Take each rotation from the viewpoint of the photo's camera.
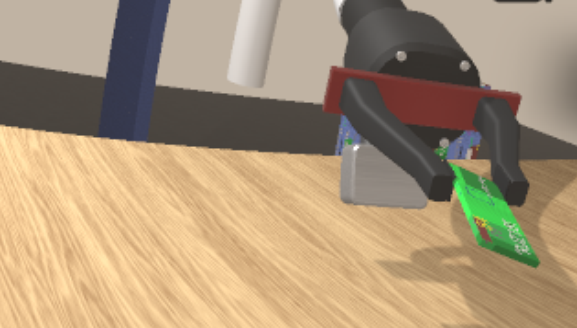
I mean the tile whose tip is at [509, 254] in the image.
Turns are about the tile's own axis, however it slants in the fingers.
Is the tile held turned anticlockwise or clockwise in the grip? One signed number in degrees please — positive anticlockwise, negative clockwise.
-16.7
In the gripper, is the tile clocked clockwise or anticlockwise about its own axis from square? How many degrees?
Clockwise, 16.7°
